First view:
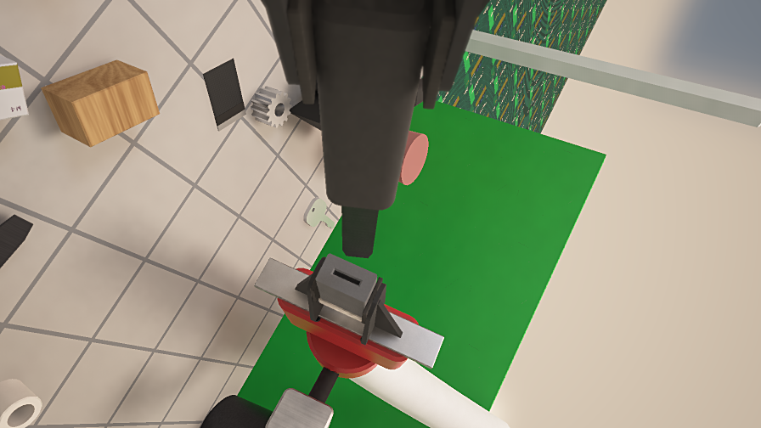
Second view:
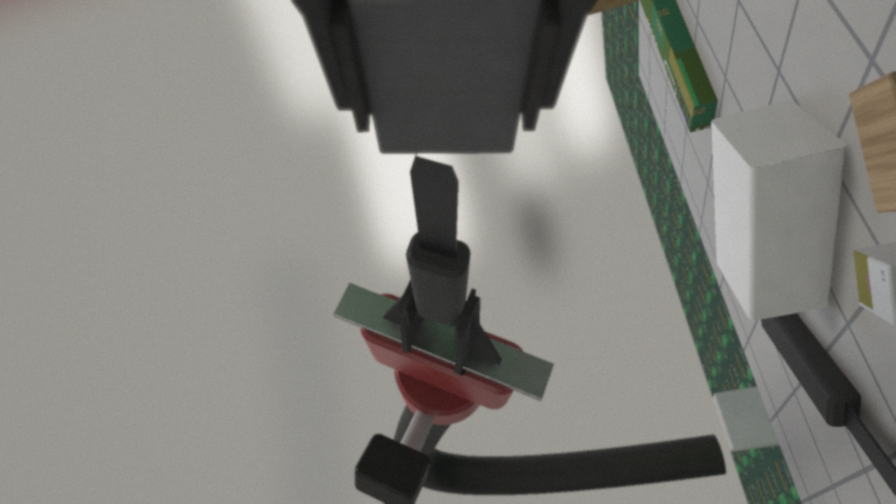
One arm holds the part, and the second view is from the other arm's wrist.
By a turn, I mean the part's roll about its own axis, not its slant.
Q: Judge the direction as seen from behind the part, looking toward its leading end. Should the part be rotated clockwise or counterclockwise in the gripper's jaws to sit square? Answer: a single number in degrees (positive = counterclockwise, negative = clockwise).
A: 4

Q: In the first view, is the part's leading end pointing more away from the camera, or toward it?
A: away

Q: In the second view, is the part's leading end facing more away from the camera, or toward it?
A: toward

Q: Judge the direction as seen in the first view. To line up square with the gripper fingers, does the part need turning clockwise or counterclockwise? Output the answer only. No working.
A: counterclockwise

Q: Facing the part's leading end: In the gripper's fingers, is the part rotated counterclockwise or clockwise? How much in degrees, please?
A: counterclockwise, 4°
